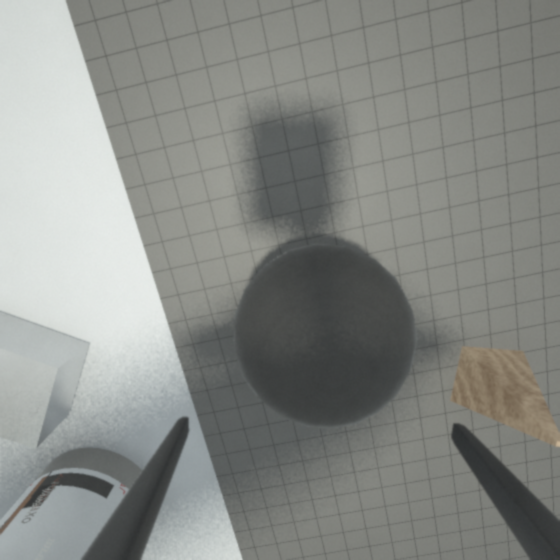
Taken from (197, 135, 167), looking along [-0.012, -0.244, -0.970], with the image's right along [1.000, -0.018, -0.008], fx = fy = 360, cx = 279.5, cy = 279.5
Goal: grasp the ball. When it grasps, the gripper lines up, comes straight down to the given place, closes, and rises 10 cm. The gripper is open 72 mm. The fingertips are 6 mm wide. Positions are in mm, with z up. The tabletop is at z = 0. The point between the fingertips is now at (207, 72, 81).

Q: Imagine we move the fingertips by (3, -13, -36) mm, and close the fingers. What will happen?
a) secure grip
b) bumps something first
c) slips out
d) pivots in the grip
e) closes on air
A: c

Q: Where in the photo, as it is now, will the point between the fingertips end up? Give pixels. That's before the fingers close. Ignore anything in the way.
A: (319, 396)

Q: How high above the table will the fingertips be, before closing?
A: 45 mm
